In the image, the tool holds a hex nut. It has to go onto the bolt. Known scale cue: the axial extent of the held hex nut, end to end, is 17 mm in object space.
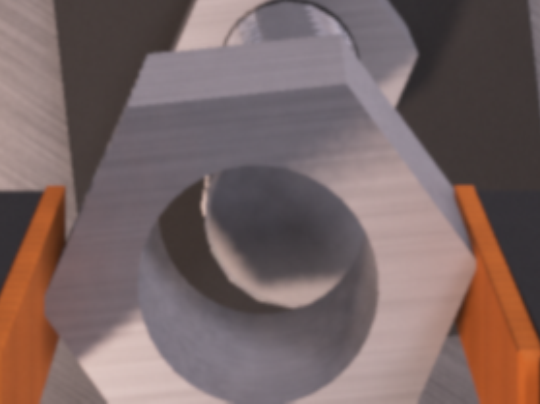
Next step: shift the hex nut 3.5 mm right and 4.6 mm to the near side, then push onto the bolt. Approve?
No. That move goes the wrong way. Move the hex nut 3.5 mm right and 4.6 mm to the far side. Then slide it straight on.
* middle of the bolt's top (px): (297, 216)
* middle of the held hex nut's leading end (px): (262, 209)
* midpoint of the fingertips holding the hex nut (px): (259, 250)
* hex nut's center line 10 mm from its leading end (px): (259, 251)
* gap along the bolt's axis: 9.9 mm
